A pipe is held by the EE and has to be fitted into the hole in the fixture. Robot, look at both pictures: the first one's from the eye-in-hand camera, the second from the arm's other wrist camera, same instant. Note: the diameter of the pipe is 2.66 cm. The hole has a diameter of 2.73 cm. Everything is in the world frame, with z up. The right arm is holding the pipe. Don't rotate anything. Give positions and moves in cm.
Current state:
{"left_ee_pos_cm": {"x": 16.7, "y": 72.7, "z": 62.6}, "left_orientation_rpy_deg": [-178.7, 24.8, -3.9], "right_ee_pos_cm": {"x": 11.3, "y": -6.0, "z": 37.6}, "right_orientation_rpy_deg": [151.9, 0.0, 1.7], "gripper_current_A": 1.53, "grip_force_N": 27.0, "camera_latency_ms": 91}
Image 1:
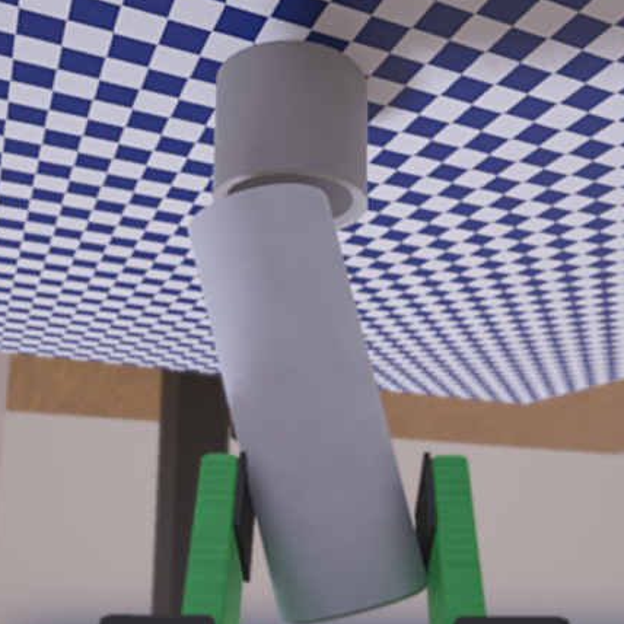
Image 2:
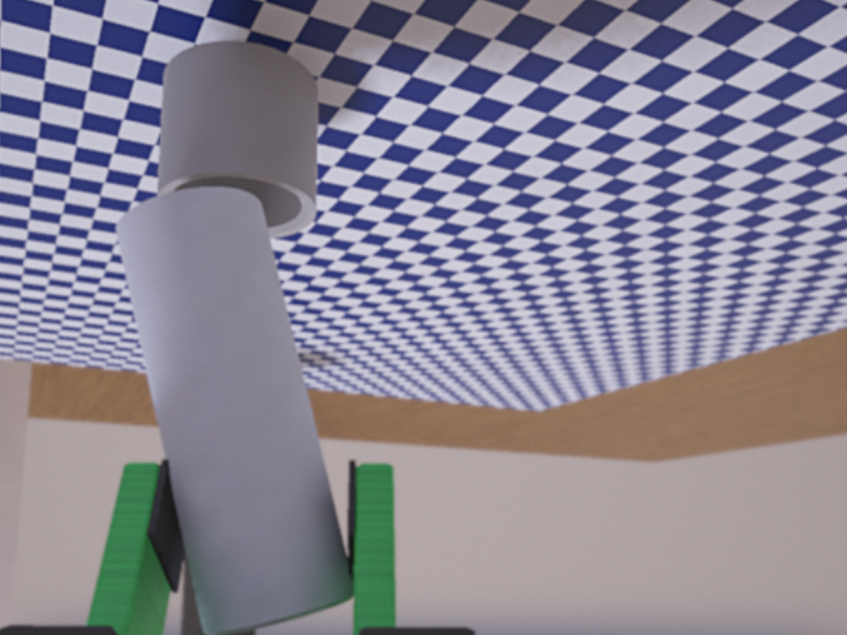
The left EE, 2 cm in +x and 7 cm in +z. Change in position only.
{"x": 2.0, "y": 0.0, "z": 7.0}
